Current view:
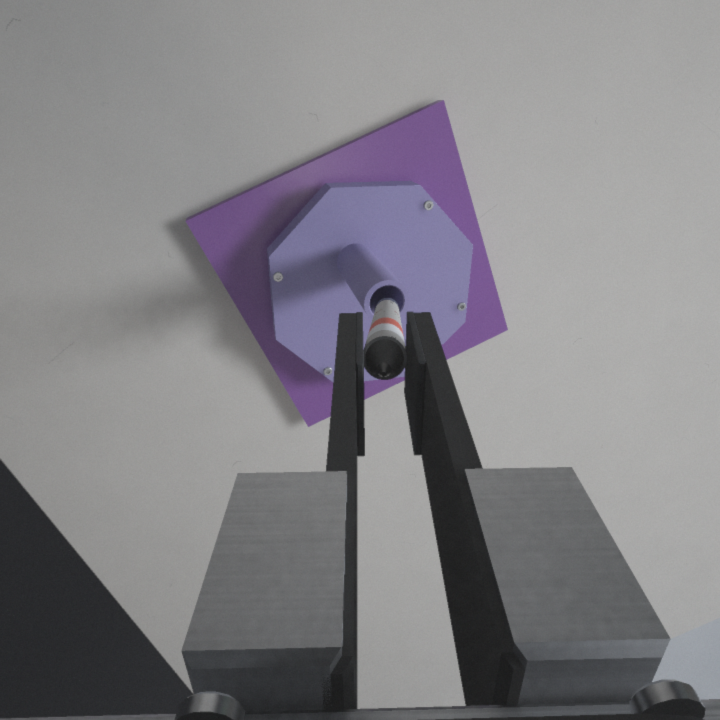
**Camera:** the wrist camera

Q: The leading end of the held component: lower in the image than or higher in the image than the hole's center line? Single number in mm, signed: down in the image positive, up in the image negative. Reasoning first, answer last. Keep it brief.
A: Leading end at (387, 308), hole at (386, 302)
Gap along the axis ≈ 11.8 mm
Pushed straight in, it lands at (380, 299)
Its miss has a component of 3.4 px up in the image
Scale that way ≈ 2.0 px/mm
Offset = 3.4 / 2.0 = 1.7 mm
Answer: -1.7
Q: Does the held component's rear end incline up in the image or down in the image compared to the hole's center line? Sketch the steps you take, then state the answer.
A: Leading end at (387, 308)
50 mm back along its center line: (386, 322)
If it were straight, that would be at (424, 358)
The difference has a component of 35.1 px up in the image
At about 2.53 px/mm, that's 35.1 / 2.53 = 13.9 mm
Its rear end leans asin(13.9 / 50) = 16° that way, so its leading end points down in the image
Answer: up
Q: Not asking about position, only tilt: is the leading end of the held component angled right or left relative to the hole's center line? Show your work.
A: Leading end at (387, 308)
50 mm back along its center line: (386, 322)
If it were straight, that would be at (424, 358)
The difference has a component of 36.2 px left
At about 2.69 px/mm, that's 36.2 / 2.69 = 13.5 mm
Its rear end leans asin(13.5 / 50) = 16° that way, so its leading end points right
Answer: right
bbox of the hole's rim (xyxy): [369, 285, 403, 318]
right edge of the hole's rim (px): (403, 301)
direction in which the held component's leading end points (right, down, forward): [0.04, -0.19, 0.98]
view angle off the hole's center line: 26°
